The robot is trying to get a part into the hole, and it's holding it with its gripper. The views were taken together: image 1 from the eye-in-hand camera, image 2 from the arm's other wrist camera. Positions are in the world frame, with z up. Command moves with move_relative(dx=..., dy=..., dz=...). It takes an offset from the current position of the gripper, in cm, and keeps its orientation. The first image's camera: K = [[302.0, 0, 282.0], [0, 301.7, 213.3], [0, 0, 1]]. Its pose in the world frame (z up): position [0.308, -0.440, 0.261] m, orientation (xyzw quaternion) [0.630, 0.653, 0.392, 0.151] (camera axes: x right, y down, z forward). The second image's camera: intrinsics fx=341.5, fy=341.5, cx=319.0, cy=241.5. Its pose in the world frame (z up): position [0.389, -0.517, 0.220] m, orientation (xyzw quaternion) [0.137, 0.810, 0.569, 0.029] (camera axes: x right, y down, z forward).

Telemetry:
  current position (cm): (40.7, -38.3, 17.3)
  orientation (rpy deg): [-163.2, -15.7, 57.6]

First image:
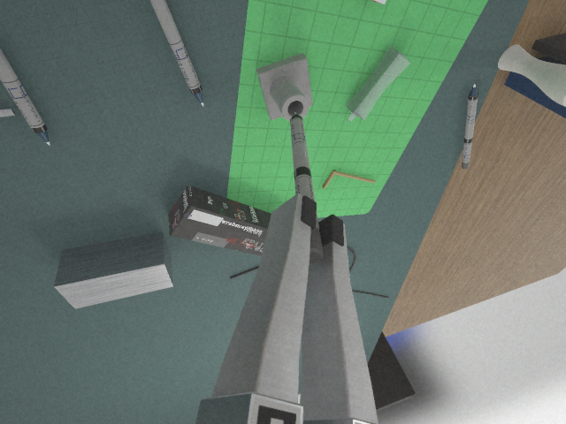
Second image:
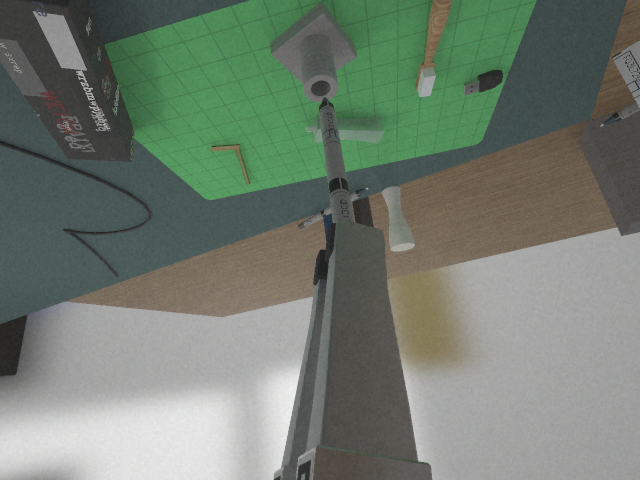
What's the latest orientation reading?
[-163.2, -15.7, 57.6]
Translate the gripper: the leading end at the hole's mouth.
move_relative(dx=0.2, dy=0.5, dz=-1.1)
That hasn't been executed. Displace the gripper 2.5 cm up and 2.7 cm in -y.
move_relative(dx=0.0, dy=-2.7, dz=2.5)
